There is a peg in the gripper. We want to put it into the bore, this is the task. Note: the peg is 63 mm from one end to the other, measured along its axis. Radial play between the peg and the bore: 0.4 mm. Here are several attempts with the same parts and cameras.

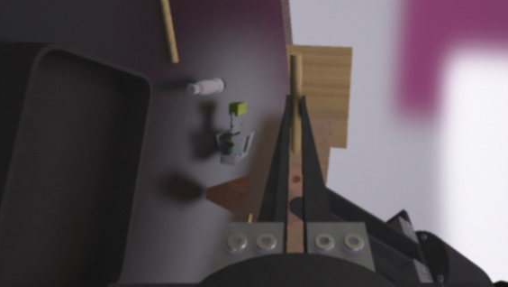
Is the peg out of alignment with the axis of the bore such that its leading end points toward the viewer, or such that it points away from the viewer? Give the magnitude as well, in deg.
Toward, 2 deg
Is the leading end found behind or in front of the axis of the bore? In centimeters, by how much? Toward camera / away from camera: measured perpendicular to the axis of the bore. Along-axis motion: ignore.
In front, 0.49 cm
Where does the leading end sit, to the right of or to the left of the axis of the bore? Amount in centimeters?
0.00 cm
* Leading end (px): (295, 153)

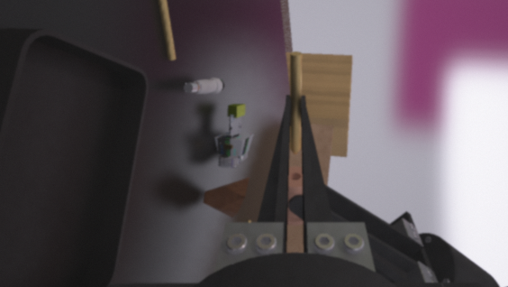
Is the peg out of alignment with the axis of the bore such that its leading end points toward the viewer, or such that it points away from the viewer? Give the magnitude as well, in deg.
0 deg
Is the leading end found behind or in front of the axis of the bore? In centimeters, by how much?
Behind, 0.01 cm
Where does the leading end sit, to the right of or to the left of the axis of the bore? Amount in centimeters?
0.00 cm
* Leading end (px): (295, 153)

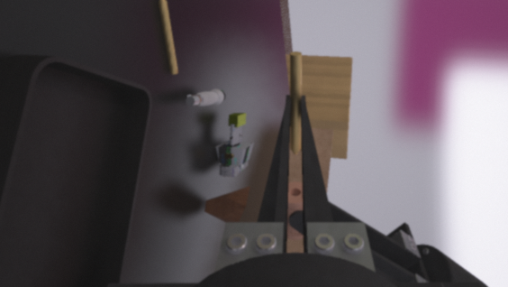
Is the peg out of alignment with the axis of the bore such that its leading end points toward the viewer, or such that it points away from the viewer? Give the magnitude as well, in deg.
0 deg
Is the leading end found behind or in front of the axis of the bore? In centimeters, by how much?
0.00 cm
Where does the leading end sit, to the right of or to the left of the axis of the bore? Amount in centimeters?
0.00 cm
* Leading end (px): (295, 153)

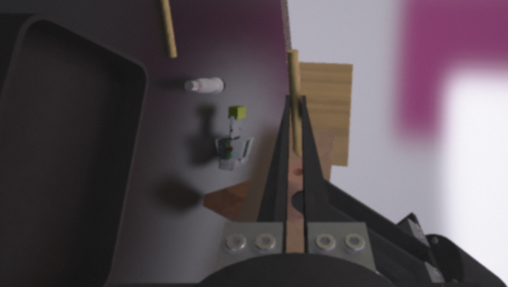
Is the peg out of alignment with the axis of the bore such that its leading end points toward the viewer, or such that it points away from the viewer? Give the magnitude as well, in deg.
Toward, 3 deg
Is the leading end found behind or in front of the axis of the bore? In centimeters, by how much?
Behind, 0.04 cm
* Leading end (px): (298, 155)

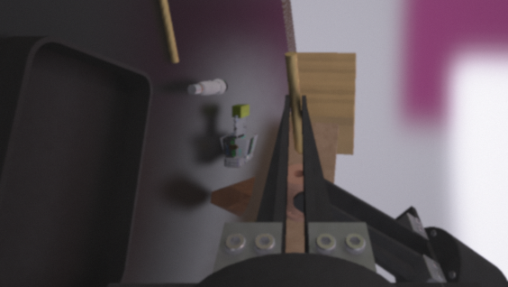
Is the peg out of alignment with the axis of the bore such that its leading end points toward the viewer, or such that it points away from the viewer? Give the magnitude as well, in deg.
0 deg
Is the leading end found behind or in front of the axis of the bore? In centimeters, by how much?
In front, 0.30 cm
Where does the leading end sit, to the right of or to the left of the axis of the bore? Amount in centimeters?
Right, 0.11 cm
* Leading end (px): (300, 153)

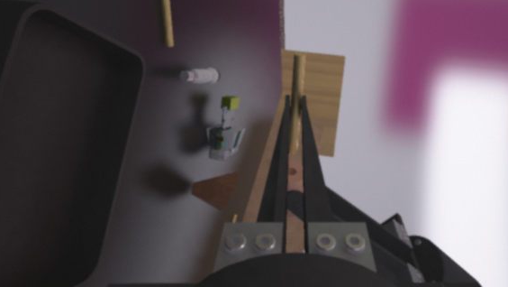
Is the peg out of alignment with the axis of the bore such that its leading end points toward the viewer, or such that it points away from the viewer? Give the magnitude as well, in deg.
0 deg
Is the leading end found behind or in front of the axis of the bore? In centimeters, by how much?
Behind, 0.14 cm
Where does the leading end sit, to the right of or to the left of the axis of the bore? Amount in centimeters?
Left, 0.02 cm
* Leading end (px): (292, 153)

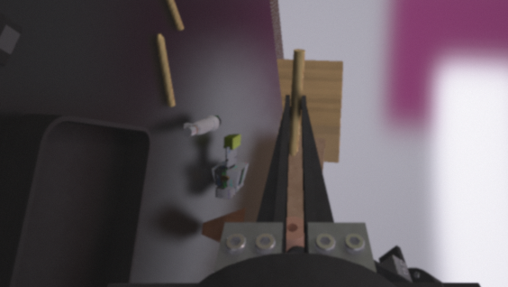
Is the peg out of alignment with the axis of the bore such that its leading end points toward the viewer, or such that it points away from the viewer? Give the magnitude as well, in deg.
Toward, 6 deg
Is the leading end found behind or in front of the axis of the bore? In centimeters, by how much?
In front, 0.14 cm
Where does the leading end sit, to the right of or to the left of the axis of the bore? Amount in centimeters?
Right, 0.01 cm
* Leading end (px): (292, 155)
